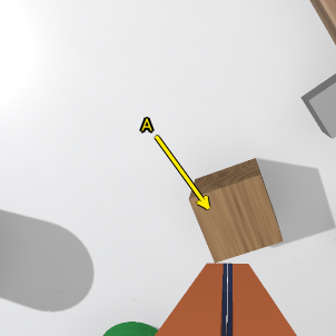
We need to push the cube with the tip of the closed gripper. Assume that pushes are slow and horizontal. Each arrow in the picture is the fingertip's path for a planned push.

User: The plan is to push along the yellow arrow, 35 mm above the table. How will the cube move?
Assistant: It slides, and turns counterclockwise by about 25° (seen from above).
